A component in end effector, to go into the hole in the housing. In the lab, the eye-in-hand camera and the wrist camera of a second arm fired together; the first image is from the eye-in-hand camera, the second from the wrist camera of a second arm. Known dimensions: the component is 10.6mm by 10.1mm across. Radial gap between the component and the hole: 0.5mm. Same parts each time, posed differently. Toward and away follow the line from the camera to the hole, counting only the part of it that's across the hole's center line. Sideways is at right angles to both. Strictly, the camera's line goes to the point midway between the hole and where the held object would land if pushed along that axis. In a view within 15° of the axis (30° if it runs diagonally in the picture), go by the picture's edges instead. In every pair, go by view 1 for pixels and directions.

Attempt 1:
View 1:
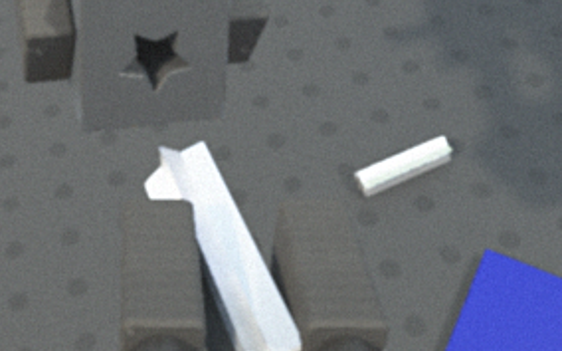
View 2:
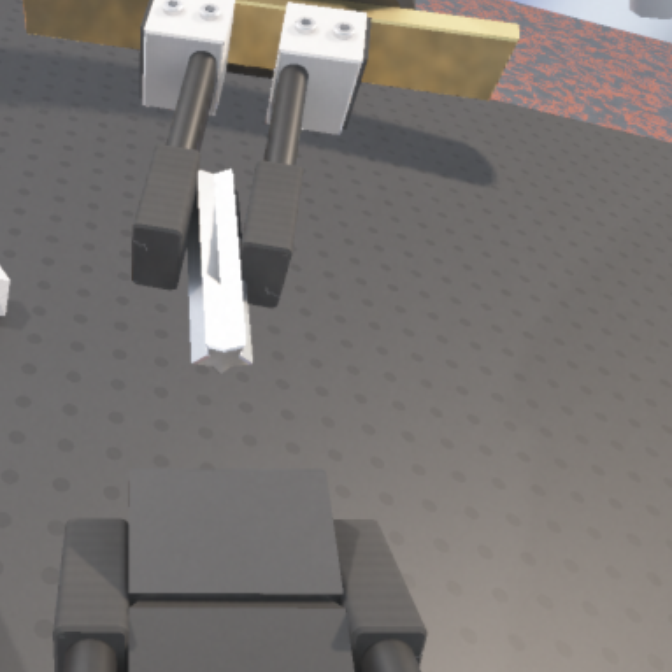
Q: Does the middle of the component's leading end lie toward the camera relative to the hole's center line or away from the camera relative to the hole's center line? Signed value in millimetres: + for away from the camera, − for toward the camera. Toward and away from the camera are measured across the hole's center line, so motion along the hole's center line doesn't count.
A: 1.7
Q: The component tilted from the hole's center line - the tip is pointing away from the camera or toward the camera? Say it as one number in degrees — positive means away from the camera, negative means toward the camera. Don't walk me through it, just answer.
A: 1
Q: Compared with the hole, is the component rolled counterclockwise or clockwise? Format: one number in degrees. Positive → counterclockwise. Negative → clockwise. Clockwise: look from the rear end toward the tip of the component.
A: 0
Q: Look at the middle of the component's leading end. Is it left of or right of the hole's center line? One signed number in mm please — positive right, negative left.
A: -3.7

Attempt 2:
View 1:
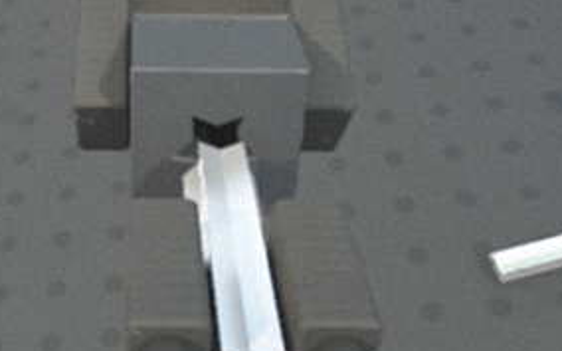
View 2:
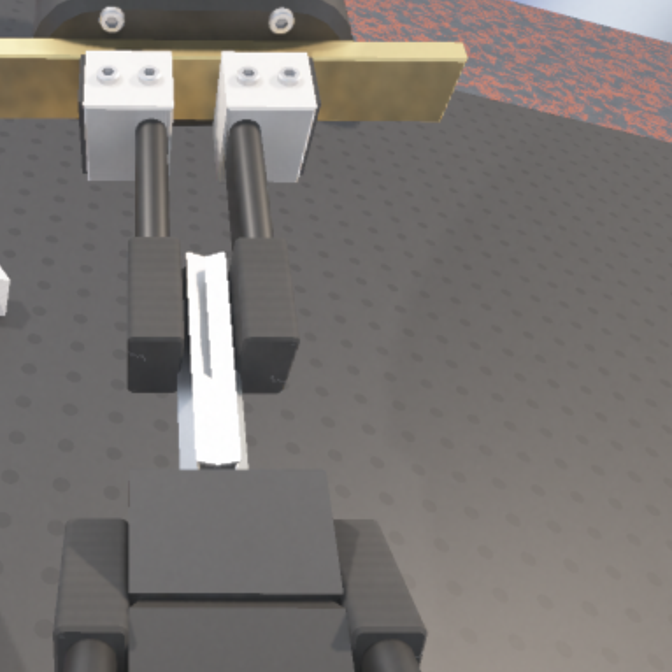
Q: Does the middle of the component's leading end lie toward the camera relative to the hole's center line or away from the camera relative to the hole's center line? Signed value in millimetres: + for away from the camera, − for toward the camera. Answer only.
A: 0.0
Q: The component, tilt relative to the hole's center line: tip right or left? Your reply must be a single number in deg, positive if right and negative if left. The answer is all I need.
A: 0
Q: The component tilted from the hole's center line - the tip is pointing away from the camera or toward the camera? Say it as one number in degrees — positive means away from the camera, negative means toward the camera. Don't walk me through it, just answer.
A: 0
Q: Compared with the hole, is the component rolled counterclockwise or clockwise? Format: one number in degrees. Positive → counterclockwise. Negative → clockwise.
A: 0
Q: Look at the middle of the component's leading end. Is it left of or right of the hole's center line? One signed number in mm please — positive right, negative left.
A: 0.0

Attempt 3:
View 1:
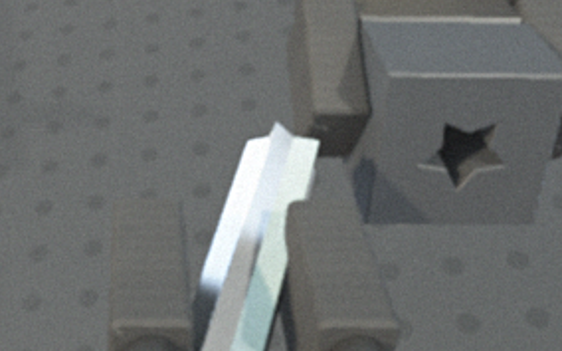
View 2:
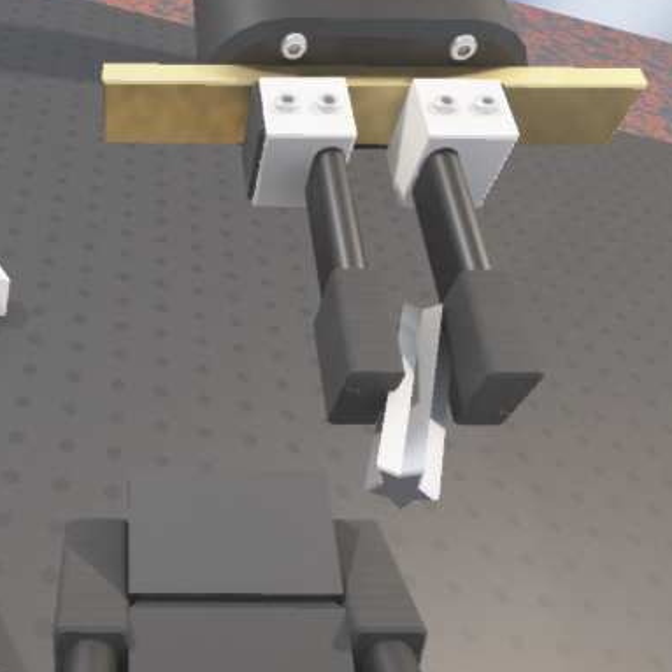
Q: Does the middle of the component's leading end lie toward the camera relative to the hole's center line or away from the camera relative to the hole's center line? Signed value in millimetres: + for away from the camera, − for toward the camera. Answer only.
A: -13.8
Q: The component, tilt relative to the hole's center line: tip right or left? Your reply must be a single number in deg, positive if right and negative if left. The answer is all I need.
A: 24
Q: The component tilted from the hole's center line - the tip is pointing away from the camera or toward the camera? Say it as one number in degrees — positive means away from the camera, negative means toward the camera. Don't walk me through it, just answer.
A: -4
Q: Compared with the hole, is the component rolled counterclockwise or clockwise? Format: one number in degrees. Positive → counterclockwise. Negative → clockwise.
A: -17
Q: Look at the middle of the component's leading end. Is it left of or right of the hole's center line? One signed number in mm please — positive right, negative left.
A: -23.3

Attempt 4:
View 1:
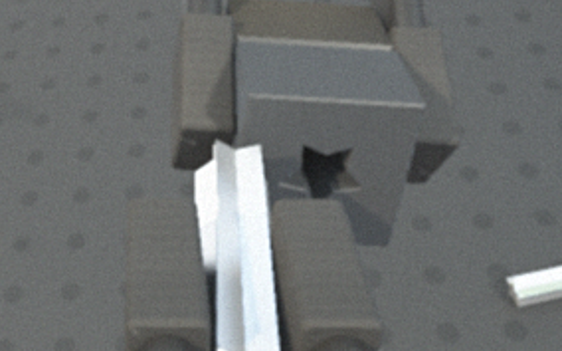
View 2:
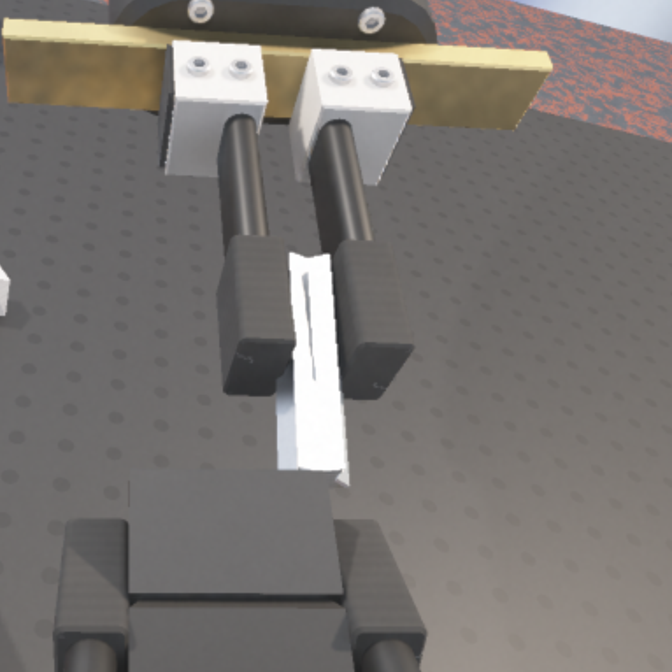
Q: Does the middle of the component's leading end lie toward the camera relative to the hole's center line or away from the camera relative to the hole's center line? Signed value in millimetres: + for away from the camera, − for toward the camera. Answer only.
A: -7.3
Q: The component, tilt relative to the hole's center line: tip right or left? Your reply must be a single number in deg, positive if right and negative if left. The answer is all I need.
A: 4
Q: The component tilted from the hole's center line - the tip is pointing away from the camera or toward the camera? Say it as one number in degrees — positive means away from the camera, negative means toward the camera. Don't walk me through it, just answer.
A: 1
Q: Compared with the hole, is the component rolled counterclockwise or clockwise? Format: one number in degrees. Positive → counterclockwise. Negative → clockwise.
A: -2
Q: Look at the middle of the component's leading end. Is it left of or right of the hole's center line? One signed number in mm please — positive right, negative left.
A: -12.8

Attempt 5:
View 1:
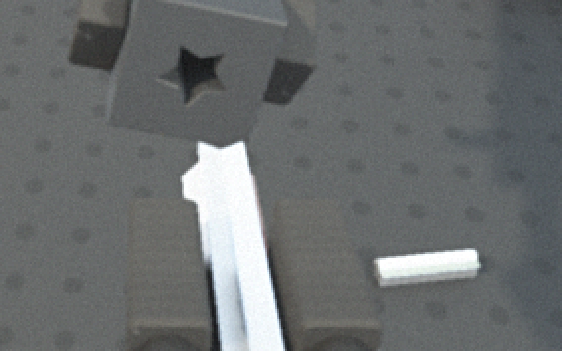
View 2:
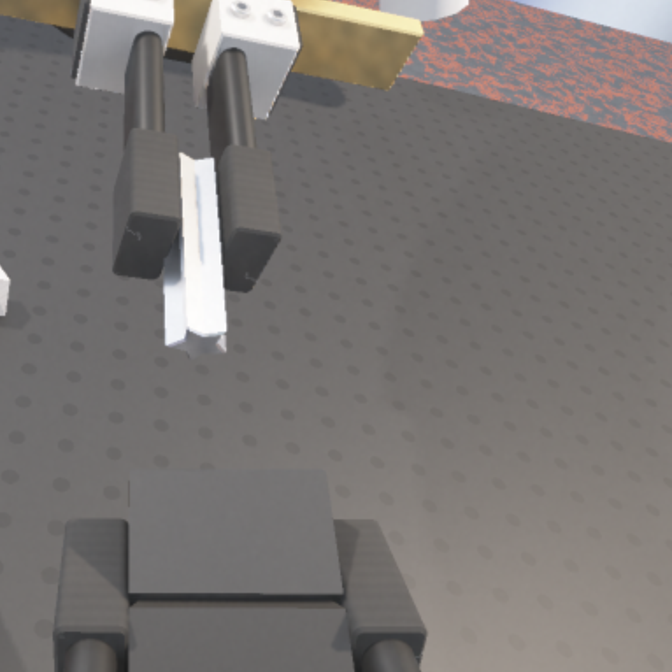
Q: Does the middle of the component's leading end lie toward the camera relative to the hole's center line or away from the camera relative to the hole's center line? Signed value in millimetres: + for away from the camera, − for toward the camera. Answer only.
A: -0.4
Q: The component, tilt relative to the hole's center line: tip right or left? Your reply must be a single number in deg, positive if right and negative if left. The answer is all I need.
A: 0
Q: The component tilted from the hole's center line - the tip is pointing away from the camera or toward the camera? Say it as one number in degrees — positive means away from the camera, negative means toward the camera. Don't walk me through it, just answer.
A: 0
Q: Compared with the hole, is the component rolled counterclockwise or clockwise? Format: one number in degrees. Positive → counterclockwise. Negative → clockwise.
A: 12
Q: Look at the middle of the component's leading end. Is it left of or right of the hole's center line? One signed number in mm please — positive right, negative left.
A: 1.9
